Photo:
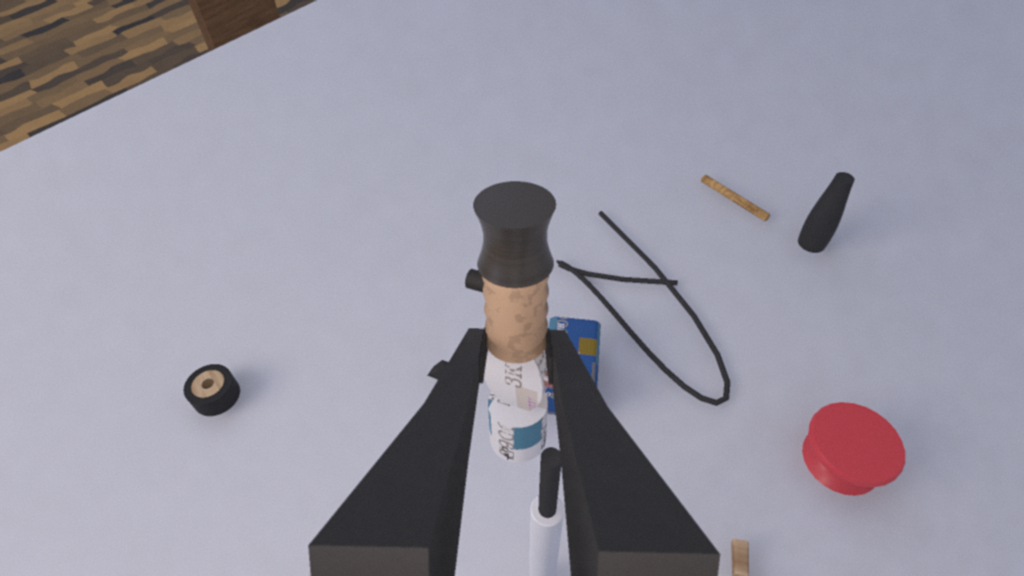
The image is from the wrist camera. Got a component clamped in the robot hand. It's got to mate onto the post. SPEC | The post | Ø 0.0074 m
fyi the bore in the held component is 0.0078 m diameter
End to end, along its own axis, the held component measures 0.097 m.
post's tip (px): (551, 457)
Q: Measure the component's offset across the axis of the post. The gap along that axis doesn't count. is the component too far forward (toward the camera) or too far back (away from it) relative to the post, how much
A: too far back, 5.5 mm
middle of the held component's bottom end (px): (518, 438)
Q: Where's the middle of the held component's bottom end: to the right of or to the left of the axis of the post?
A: left
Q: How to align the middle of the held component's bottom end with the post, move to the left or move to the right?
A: right
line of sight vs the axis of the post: 24°
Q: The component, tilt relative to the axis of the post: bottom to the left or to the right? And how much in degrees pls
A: 0°
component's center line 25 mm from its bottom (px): (517, 392)
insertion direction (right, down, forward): [0.02, 0.64, 0.77]
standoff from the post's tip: 2.1 mm
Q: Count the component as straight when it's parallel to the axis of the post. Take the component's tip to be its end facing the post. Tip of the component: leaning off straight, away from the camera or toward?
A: Toward
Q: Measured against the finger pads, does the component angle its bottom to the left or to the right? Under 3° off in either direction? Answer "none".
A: none
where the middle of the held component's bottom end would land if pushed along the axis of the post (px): (518, 441)
